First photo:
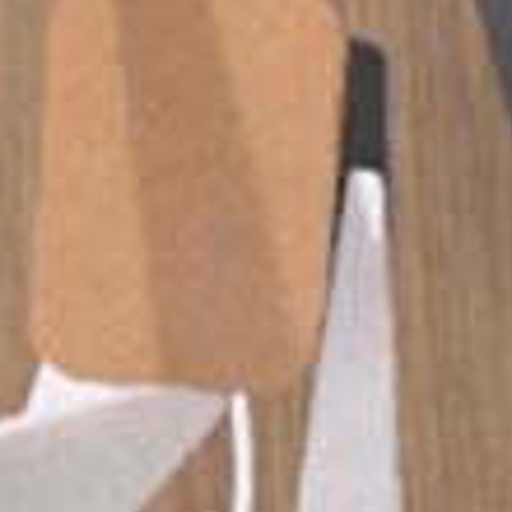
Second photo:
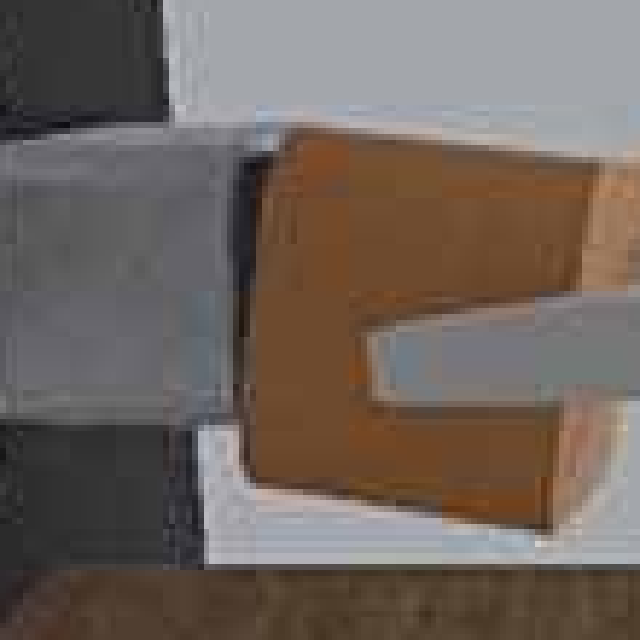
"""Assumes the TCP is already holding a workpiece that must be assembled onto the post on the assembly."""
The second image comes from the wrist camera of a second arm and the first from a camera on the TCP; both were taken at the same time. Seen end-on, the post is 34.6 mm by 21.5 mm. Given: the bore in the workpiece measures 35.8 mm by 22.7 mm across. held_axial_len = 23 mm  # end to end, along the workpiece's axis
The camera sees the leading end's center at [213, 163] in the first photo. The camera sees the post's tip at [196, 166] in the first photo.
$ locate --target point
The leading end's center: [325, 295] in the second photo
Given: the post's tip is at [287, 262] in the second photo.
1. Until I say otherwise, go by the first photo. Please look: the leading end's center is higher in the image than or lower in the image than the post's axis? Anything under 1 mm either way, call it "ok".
ok

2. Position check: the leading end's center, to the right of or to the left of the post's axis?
Right

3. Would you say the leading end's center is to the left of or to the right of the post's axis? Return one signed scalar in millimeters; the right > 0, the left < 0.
2.7

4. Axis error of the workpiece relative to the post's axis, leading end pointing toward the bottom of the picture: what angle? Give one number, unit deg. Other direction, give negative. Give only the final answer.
-3

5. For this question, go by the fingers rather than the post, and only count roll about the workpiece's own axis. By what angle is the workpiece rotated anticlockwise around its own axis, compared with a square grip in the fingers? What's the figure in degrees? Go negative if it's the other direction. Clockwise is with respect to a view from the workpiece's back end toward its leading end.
-4

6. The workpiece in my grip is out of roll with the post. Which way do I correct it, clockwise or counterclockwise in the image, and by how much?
Counterclockwise, by 5°.
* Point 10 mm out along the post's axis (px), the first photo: [173, 170]
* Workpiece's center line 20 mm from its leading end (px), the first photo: [189, 180]
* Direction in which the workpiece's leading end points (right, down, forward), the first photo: [-0.08, -0.07, 0.99]
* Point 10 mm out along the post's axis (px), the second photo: [406, 263]
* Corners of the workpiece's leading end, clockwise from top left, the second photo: [271, 118], [401, 136], [366, 429], [227, 497]
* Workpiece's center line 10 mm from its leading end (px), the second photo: [443, 311]
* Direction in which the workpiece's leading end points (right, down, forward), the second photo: [-0.96, -0.14, 0.25]
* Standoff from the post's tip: 3.0 mm
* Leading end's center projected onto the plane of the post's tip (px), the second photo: [289, 294]
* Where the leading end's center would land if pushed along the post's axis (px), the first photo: [220, 162]
